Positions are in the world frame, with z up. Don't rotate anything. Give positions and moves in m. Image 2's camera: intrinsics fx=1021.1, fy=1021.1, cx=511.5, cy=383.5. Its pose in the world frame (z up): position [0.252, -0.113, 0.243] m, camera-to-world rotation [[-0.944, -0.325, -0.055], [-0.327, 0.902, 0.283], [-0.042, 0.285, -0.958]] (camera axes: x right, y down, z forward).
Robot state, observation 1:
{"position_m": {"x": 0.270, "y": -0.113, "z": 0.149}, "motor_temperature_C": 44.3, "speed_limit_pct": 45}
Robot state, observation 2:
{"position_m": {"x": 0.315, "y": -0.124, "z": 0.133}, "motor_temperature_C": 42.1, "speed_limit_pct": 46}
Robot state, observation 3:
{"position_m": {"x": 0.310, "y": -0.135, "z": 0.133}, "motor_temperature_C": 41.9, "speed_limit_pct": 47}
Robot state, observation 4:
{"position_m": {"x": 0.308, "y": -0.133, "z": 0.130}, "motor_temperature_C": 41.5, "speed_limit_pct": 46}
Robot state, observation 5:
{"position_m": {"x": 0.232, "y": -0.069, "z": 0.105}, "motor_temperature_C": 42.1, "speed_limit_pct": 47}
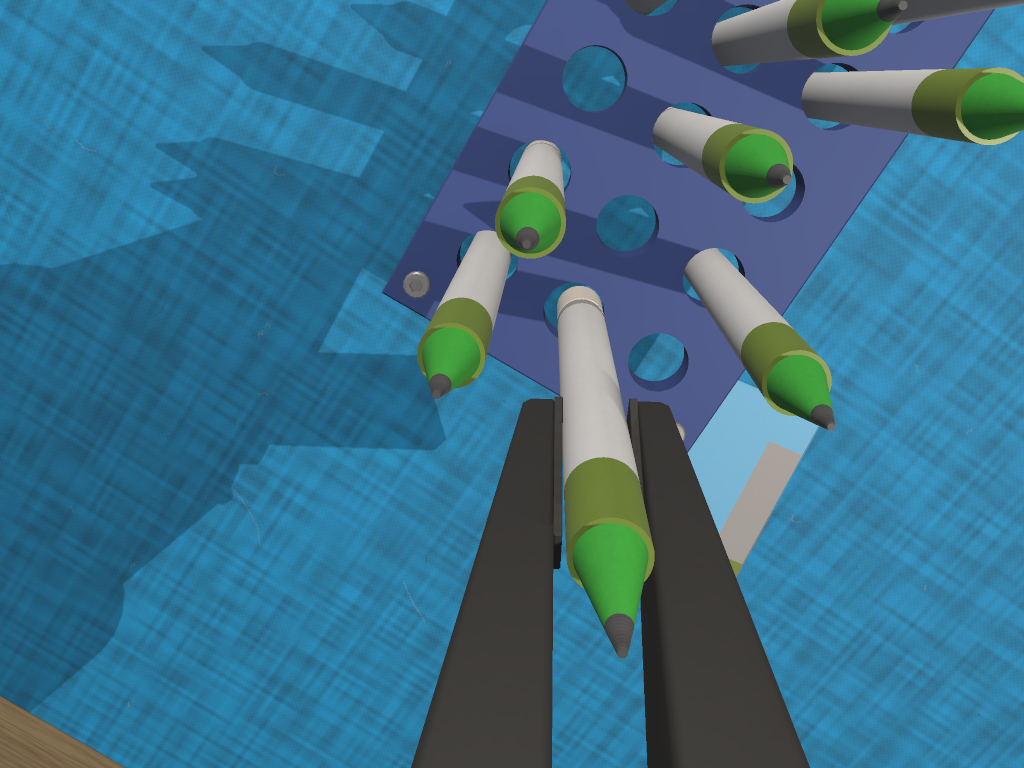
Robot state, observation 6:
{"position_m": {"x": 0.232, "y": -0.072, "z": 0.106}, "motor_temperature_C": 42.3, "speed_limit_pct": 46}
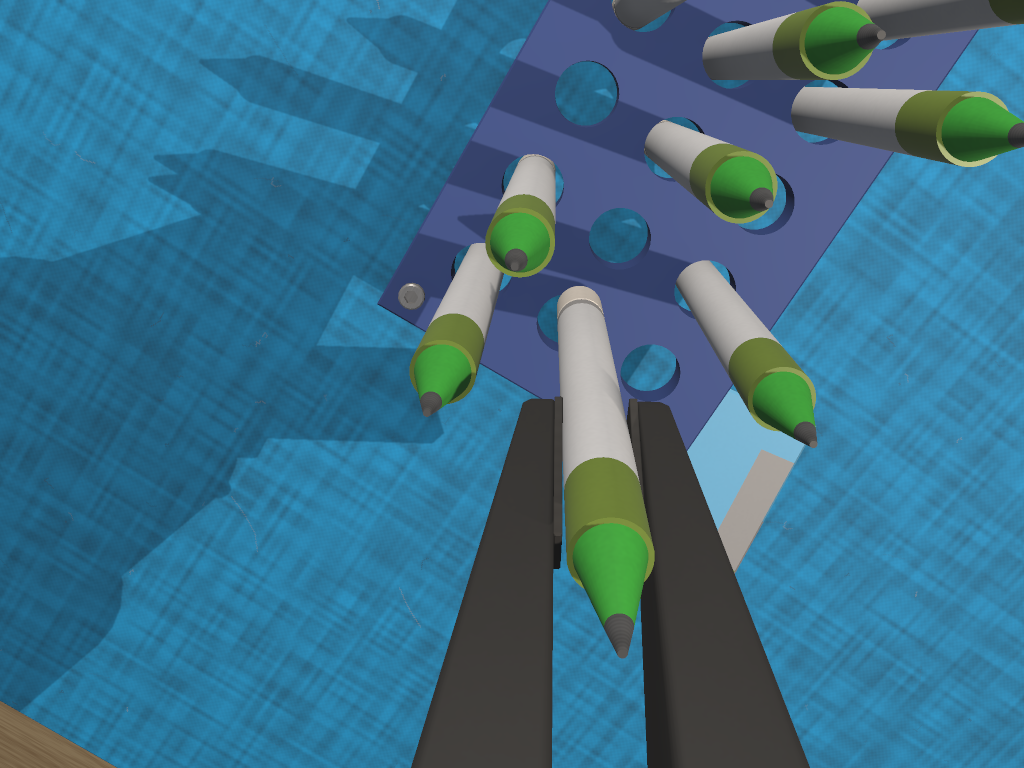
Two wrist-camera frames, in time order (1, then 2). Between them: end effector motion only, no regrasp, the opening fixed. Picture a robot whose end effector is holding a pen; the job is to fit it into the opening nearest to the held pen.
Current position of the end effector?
{"x": 0.232, "y": -0.072, "z": 0.106}
